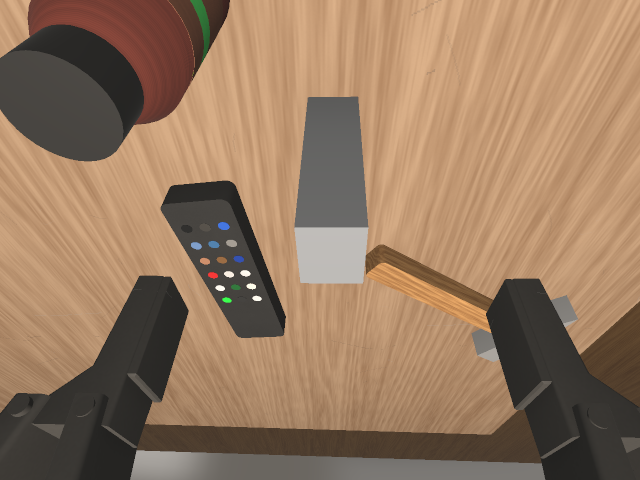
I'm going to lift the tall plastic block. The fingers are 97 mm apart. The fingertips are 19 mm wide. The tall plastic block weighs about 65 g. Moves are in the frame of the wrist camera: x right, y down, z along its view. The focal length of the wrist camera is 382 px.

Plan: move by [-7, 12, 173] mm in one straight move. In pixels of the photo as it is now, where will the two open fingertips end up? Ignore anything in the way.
[254, 277] and [381, 278]

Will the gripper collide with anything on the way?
Yes

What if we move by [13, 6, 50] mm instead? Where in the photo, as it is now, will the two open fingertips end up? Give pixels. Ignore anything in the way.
[249, 291] and [470, 293]

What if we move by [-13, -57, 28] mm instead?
[174, 136] and [426, 134]

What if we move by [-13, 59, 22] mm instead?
[167, 443] and [429, 449]

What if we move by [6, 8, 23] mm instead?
[220, 305] and [482, 308]
